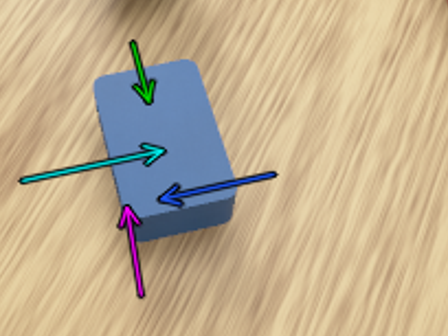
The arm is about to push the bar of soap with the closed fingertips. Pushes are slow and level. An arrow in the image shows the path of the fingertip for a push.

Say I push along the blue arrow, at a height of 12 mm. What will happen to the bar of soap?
It slides, and turns clockwise by about 45° (seen from above).
